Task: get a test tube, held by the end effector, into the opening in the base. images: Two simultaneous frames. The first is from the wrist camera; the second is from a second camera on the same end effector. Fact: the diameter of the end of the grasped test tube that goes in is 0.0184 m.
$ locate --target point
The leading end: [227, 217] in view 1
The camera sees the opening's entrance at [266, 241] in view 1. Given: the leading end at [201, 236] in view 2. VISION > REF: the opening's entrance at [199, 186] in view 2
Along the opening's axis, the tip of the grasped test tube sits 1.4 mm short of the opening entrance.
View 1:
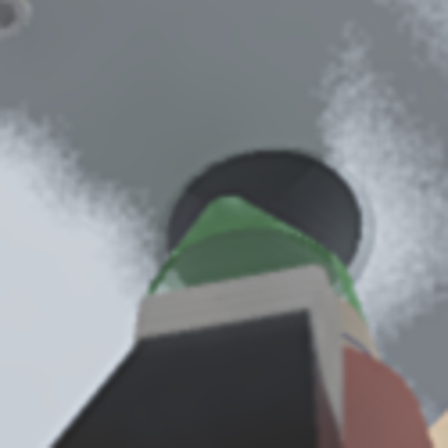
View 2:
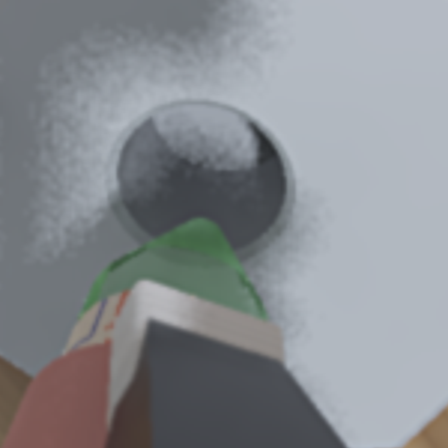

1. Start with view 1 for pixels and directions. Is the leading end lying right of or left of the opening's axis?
Left
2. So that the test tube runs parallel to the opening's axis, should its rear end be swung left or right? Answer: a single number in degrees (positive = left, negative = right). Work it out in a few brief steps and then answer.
Leading end at [227, 217]
10 mm back along its center line: [240, 277]
If it were straight, that would be at [240, 279]
The difference has a component of 0.2 px left
At about 11.54 px/mm, that's 0.2 / 11.54 = 0.0 mm
Its rear end leans asin(0.0 / 10) = 0° that way
Answer: 0
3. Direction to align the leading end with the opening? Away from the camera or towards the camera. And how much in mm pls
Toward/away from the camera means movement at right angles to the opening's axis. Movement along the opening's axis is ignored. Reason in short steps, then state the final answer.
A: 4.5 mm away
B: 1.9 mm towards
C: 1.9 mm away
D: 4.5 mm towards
View 1: leading end at [227, 217], opening at [266, 241]
View 2: leading end at [201, 236], opening at [199, 186]
Let g be the gap along the axis, d the offset away from view 1's camera, and s the offset to the right in view 1
s ≈ -3.1 mm
In view 1 it looks -3.0 mm out along the axis: 0.57 g + 0.82 d + 0.02 s = -3.0
In view 2 it looks 5.2 mm out along the axis: 0.5 g - 0.84 d - 0.23 s = 5.2
Solving: g = 1.4 mm, d = -4.5 mm
Answer: A
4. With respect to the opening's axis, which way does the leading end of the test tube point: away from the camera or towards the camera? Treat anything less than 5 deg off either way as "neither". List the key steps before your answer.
Leading end at [227, 217]
10 mm back along its center line: [240, 277]
If it were straight, that would be at [240, 279]
The difference has a component of 2.4 px towards the camera
At about 9.27 px/mm, that's 2.4 / 9.27 = 0.3 mm
Its rear end leans asin(0.3 / 10) = 2° that way, so its leading end points away from the camera
Answer: neither
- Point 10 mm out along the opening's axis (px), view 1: [282, 302]
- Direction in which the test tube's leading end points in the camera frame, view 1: [-0.14, -0.32, 0.94]
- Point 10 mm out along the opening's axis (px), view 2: [185, 233]
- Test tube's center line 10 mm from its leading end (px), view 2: [187, 286]
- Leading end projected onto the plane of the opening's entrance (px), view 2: [203, 229]
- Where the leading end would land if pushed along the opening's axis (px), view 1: [225, 209]
